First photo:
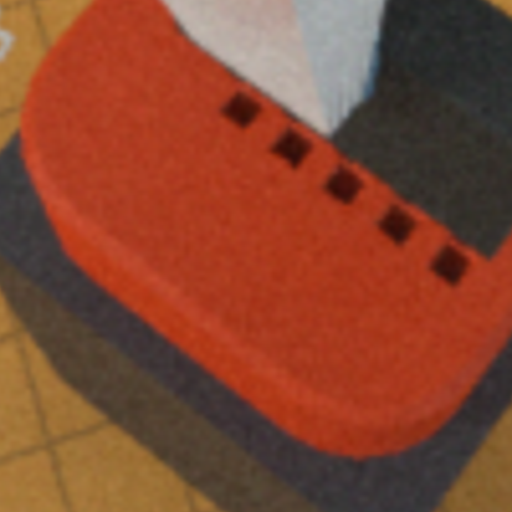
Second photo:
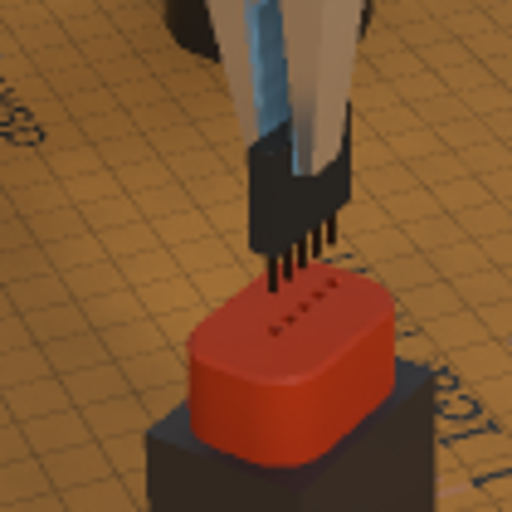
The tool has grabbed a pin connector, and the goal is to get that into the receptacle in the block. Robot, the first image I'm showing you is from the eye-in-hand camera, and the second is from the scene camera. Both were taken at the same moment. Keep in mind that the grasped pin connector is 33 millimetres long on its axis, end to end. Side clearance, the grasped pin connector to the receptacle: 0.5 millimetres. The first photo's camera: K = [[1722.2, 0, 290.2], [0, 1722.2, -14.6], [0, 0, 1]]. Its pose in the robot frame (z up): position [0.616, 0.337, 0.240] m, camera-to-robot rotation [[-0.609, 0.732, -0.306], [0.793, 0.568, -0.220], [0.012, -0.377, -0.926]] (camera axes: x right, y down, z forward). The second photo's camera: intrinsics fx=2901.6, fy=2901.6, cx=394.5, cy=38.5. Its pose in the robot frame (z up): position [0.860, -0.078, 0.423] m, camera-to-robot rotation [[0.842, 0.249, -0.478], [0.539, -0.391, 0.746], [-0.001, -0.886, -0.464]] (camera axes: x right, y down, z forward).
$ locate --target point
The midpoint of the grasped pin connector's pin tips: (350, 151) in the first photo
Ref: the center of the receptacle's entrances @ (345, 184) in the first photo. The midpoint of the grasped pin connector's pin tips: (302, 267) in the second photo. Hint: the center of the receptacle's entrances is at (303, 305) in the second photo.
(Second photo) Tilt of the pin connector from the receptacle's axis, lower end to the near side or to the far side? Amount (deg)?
0 deg

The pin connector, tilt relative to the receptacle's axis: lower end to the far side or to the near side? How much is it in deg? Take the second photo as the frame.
0 deg

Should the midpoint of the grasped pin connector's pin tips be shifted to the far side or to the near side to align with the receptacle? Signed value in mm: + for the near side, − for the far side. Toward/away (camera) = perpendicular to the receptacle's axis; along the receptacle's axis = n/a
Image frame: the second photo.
0
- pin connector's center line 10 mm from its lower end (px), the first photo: (356, 108)
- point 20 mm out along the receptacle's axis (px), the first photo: (357, 103)
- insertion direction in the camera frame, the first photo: [-0.01, 0.38, 0.93]
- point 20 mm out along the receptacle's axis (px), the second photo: (301, 219)
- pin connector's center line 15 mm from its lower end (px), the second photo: (301, 202)
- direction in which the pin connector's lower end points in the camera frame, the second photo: [0.00, 0.89, 0.46]
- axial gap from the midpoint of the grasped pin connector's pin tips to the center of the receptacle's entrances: 9 mm
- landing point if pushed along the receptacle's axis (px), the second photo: (303, 306)
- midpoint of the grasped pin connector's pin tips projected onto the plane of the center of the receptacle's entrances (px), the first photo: (345, 184)
